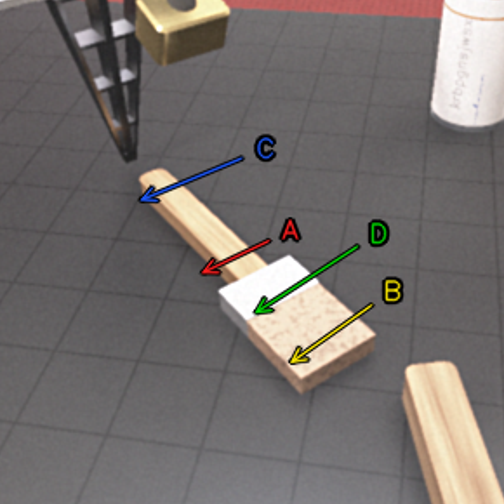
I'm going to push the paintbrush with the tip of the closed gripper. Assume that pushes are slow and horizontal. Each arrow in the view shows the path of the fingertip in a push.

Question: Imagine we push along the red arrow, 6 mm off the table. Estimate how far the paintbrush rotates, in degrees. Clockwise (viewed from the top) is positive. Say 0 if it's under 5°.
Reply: -22
